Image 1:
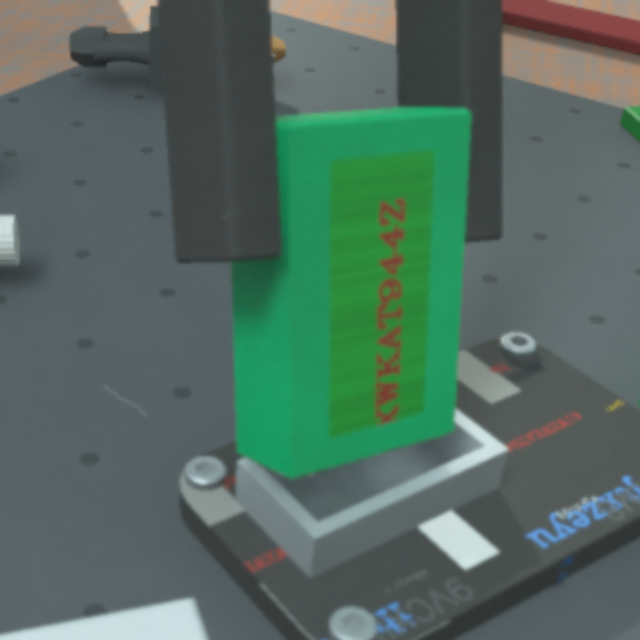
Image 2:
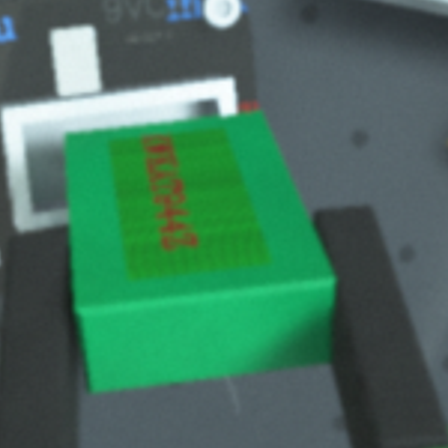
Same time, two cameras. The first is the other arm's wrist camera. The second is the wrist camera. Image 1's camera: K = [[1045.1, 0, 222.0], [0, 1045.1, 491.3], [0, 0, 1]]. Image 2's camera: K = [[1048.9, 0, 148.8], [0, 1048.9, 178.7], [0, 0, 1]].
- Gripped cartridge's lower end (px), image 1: (347, 445)
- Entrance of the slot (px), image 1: (374, 455)
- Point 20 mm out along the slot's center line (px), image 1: (390, 349)
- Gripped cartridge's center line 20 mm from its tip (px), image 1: (349, 315)
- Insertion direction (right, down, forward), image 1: [-0.02, 0.74, 0.67]
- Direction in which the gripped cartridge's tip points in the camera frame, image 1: [0.03, 0.92, 0.38]
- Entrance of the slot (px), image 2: (126, 154)
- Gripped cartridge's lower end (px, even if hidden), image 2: (165, 156)
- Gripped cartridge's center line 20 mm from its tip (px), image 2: (180, 221)
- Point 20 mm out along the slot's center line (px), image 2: (152, 176)
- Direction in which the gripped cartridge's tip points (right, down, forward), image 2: [-0.10, -0.49, 0.86]
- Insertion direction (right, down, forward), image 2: [-0.21, -0.18, 0.96]
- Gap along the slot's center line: 4.1 mm
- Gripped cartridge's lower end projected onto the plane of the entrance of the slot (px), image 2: (159, 152)
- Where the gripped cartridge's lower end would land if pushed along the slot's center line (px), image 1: (344, 466)

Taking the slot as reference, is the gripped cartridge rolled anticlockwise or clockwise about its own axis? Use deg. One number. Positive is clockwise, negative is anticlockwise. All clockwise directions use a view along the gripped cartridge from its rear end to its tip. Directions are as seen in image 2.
-1

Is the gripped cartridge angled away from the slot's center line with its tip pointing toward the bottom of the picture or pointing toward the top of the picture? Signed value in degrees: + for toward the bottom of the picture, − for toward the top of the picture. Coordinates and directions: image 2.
-19

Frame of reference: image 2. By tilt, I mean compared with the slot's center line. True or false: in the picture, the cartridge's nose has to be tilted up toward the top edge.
False

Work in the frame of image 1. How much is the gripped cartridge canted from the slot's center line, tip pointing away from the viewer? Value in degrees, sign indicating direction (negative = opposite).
-19

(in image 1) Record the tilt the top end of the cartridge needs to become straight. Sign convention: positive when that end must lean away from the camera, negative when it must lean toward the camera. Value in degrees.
-19°
